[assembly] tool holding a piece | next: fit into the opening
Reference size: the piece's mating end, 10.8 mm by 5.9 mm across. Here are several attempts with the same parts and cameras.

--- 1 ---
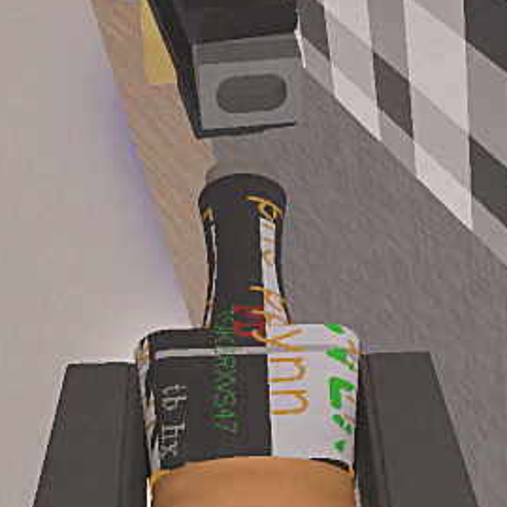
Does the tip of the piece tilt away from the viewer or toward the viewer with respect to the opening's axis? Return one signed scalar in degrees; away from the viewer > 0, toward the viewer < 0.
-2.1

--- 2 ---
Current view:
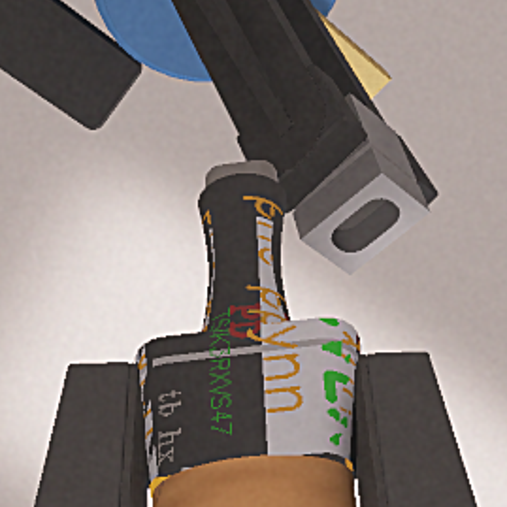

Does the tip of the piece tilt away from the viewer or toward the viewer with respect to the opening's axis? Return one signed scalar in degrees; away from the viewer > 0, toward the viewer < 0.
3.3

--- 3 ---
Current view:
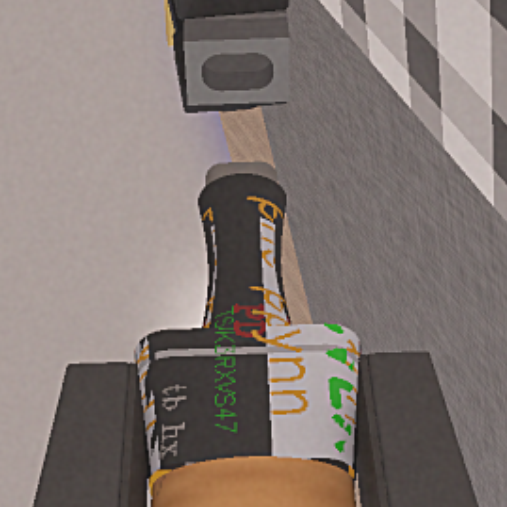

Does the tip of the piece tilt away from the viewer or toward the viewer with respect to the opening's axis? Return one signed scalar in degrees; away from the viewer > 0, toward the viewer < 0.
0.0

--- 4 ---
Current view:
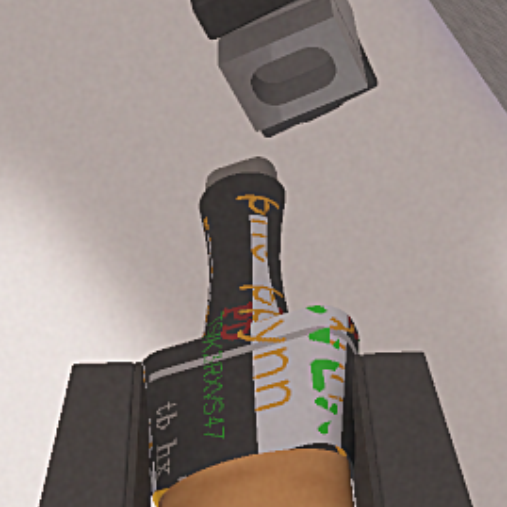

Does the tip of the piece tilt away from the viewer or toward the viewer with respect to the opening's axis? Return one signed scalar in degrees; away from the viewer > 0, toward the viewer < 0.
0.0
